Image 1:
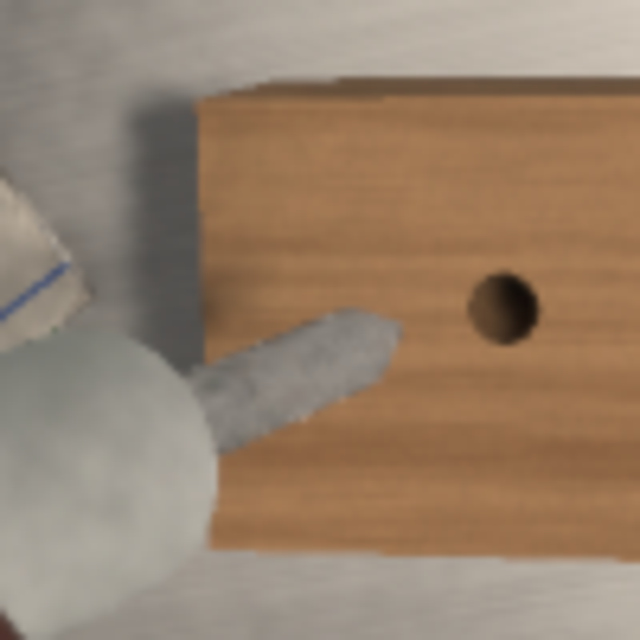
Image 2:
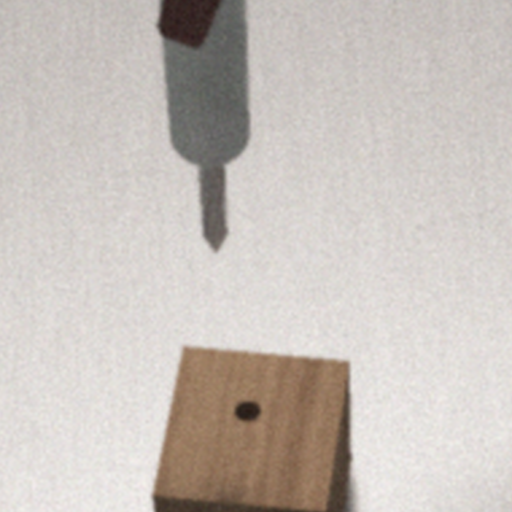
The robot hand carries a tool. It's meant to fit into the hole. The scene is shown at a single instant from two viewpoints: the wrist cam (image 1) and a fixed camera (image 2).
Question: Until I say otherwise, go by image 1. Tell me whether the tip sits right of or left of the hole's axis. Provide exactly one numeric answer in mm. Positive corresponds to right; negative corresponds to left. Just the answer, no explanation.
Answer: 0

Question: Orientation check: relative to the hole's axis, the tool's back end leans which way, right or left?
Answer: left

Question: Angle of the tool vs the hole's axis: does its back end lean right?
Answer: no

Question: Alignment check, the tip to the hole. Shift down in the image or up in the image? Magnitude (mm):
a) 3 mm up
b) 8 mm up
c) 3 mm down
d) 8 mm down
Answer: c

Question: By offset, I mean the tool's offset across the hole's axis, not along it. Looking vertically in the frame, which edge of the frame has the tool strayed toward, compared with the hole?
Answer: The top edge

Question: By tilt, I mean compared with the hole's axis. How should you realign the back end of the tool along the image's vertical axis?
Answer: Tilt it up
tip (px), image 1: [398, 328]
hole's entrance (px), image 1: [503, 309]
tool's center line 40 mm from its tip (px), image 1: [63, 476]
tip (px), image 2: [216, 251]
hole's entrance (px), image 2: [247, 411]
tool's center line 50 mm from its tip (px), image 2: [207, 86]
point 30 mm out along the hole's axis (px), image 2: [239, 297]
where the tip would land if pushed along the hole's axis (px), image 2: [228, 410]
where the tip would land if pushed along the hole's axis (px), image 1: [499, 257]

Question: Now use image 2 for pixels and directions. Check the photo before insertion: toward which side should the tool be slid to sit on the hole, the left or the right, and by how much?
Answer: The right, 3 mm
